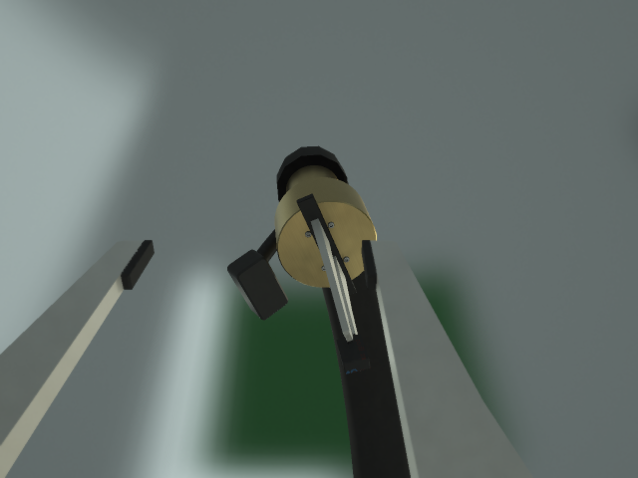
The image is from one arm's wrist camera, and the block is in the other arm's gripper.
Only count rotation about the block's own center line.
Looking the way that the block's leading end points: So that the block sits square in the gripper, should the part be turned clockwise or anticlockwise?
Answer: Clockwise

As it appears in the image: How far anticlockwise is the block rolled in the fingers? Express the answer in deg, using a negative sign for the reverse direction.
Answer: -11

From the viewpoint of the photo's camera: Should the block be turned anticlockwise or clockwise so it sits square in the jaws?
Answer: Anticlockwise
